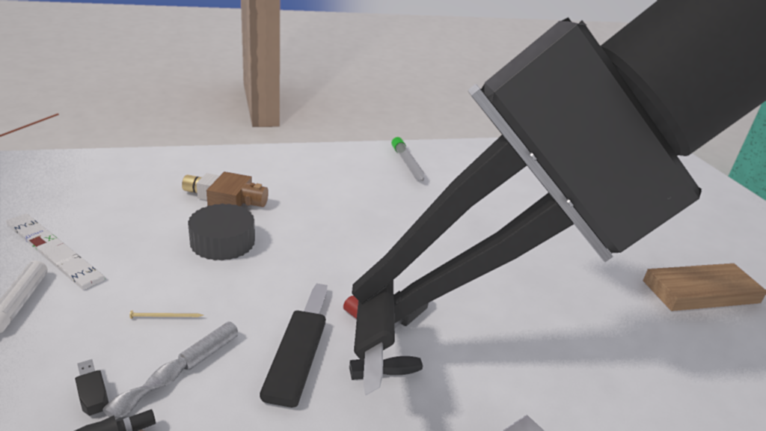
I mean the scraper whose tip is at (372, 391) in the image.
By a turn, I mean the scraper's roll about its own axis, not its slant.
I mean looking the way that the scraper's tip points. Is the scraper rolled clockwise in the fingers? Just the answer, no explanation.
No
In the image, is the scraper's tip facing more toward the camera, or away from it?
Toward
